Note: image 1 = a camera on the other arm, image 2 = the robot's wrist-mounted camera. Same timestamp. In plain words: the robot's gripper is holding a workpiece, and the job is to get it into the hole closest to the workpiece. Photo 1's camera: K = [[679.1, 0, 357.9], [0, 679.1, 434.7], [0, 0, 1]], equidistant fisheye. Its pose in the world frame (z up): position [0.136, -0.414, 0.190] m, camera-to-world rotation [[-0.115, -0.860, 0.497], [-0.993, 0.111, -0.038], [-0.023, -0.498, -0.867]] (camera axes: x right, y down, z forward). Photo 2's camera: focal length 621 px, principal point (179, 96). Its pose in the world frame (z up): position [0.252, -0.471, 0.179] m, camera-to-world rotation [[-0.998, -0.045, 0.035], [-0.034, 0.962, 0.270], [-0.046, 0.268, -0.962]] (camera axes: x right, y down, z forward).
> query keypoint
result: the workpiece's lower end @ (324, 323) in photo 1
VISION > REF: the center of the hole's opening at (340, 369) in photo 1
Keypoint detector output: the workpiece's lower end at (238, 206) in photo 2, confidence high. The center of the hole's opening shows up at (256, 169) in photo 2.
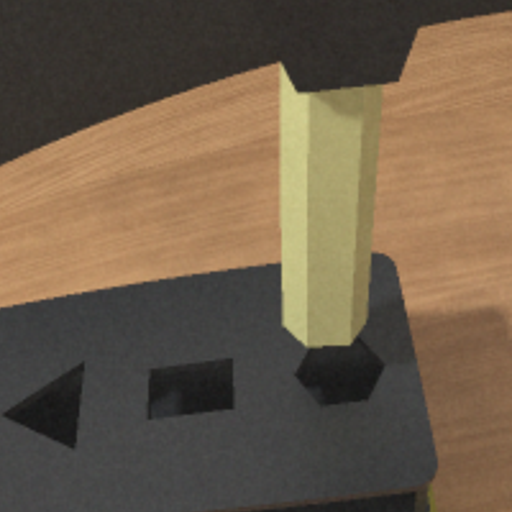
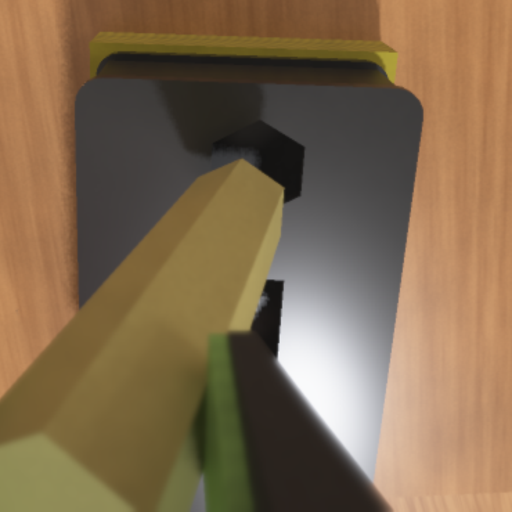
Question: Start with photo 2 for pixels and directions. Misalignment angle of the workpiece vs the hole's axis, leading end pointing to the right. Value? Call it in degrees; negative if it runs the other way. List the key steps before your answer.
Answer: Leading end at (238, 206)
50 mm back along its center line: (168, 328)
If it were straight, that would be at (256, 374)
The difference has a component of 80.1 px to the left
At about 7.64 px/mm, that's 80.1 / 7.64 = 10.5 mm
Its tail end leans asin(10.5 / 50) = 12° that way, so its leading end points to the right
Answer: 12
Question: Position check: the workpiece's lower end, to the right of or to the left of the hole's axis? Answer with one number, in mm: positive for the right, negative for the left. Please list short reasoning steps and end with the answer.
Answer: Leading end at (238, 206), hole at (256, 169)
Gap along the axis ≈ 13.9 mm
Pushed straight in, it lands at (236, 179)
Its miss has a component of 22.0 px to the left
Scale that way ≈ 4.4 px/mm
Offset = 22.0 / 4.4 = 5.0 mm
Answer: -5.0
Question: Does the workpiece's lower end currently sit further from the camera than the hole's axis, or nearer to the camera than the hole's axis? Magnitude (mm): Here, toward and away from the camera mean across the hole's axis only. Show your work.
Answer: Photo 2: leading end at (238, 206), hole at (256, 169)
Photo 1: leading end at (324, 323), hole at (340, 369)
Let g be the gap along the axis, d the offset away from photo 2's camera, and s the offset to the right in photo 2
s ≈ -5.0 mm
In photo 2 it looks 6.7 mm out along the axis: 0.38 g + 0.92 d + 0.04 s = 6.7
In photo 1 it looks 11.7 mm out along the axis: 0.58 g - 0.19 d - 0.79 s = 11.7
Solving: g = 13.9 mm, d = 1.7 mm
Answer: Further, 1.7 mm
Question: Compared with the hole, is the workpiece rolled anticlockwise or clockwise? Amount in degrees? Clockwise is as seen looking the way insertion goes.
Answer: 0°
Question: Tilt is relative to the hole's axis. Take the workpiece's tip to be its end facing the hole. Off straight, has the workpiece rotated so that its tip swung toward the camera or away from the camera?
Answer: Away from the camera
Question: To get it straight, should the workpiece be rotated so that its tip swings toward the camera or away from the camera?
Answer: Toward the camera
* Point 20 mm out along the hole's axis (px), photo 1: (336, 320)
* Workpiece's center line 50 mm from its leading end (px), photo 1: (330, 131)
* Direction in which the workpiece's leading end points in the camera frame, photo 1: [-0.05, 0.69, 0.72]
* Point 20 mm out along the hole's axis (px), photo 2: (264, 208)
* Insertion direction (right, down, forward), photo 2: [0.05, -0.27, 0.96]
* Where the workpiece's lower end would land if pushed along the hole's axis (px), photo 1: (328, 356)
